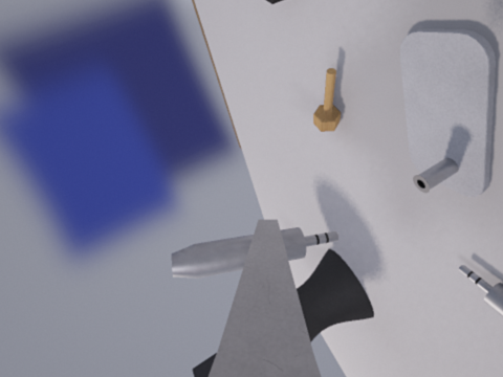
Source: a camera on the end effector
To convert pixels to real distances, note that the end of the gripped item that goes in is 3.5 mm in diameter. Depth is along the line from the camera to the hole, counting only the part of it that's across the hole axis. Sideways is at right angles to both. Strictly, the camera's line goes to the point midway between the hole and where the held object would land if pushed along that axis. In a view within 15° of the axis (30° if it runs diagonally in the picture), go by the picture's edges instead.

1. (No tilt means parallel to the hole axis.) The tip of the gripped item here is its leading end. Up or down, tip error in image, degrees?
Down 18.7°

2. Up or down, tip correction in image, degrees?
Up 18.7°
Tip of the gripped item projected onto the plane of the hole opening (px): (415, 186)

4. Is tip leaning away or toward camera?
away

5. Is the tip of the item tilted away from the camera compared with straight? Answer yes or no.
yes
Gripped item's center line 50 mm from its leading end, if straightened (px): (207, 317)

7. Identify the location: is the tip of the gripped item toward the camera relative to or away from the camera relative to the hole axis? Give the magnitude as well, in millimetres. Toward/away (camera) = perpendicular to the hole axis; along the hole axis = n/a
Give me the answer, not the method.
Away, 4.4 mm
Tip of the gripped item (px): (337, 235)
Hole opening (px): (421, 183)
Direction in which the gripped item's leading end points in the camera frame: [0.96, -0.07, 0.28]
